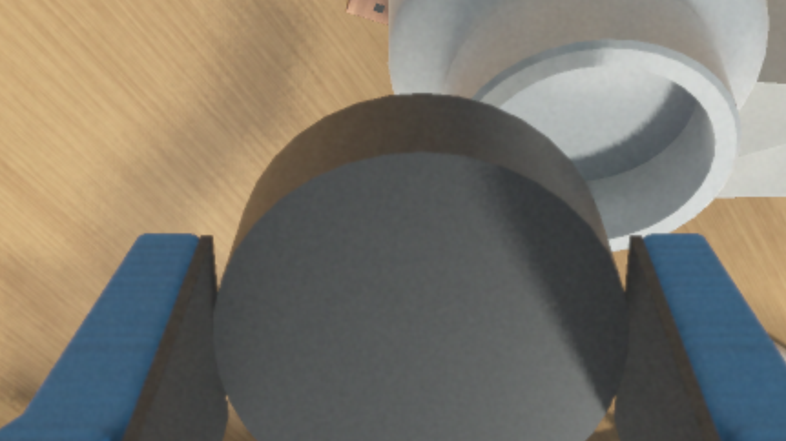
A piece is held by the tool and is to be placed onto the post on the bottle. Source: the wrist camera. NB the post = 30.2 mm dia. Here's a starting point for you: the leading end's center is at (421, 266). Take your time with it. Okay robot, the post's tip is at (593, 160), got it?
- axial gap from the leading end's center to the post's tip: 12.1 mm
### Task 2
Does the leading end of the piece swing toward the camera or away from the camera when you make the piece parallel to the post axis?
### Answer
toward
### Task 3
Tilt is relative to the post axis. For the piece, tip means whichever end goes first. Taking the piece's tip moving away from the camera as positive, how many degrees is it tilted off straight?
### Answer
21°
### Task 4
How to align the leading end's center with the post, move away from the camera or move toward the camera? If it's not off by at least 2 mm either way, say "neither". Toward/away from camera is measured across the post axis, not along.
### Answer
neither
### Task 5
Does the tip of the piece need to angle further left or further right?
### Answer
Further right
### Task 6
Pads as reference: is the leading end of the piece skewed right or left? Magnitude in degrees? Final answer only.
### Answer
0°
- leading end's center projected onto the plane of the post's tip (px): (419, 179)
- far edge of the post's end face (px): (594, 254)
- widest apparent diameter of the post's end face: 286 px
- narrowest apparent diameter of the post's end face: 202 px
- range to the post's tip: 12.1 cm
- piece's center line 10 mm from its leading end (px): (421, 318)
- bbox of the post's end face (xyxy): [452, 49, 735, 254]
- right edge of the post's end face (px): (736, 147)
